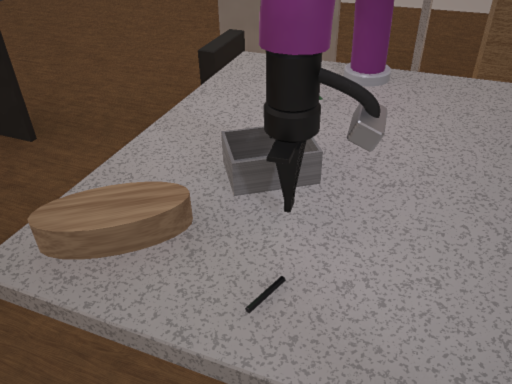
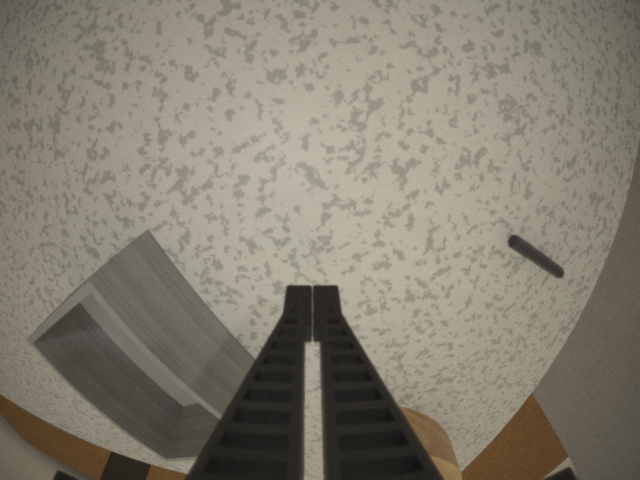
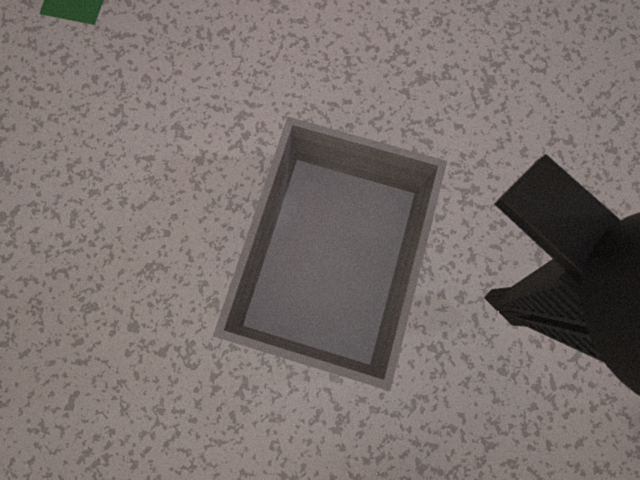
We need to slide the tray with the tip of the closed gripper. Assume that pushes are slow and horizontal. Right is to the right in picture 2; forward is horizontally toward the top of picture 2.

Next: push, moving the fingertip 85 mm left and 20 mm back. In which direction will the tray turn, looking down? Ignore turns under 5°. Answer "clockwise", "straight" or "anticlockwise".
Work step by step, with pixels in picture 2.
The push goes from [312, 292] to [148, 321].
In picture 2, it goes mostly left.
The center of mass is at [154, 361]. Projected to the push's height, it's at [157, 357].
The push's line passes above the center of mass.
Pushing left, above the center of mass, turns it counterclockwise.
Answer: anticlockwise

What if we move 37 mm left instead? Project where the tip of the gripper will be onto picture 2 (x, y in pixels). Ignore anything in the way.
[229, 291]

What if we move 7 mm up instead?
[312, 302]

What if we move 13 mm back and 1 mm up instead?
[312, 316]
